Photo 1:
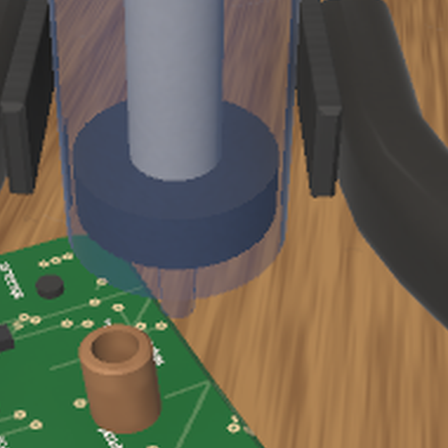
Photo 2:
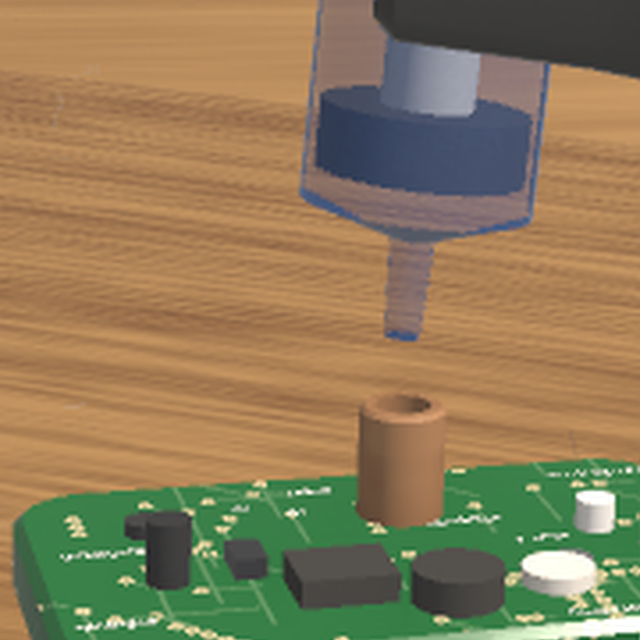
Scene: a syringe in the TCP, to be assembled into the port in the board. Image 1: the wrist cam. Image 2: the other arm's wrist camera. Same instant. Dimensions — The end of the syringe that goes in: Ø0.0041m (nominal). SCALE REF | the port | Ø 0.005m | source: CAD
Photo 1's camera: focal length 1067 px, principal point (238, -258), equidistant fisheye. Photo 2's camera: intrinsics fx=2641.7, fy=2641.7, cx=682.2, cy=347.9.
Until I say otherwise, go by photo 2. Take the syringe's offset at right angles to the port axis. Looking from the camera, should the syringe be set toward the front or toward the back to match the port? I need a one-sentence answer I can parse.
It should be set toward the front.
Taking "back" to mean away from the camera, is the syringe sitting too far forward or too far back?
too far back
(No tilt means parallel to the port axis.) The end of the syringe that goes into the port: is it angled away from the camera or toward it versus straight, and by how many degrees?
Toward the camera, 3°
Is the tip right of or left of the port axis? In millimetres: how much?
Left, 0.4 mm
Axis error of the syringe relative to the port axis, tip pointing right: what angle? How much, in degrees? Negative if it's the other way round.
-4
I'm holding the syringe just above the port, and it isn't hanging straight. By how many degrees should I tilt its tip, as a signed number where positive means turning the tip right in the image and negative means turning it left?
4°
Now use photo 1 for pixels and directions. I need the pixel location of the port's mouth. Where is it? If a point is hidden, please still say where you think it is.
(115, 346)
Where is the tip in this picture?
(177, 307)
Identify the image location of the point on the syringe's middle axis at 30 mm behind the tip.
(174, 69)
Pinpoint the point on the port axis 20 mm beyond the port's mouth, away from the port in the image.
(91, 198)
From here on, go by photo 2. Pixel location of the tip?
(401, 336)
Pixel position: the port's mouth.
(403, 404)
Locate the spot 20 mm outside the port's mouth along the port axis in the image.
(410, 182)
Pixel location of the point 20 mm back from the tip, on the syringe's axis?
(426, 116)
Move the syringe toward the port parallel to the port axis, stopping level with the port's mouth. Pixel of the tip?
(400, 379)
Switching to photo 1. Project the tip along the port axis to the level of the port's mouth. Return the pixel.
(181, 334)
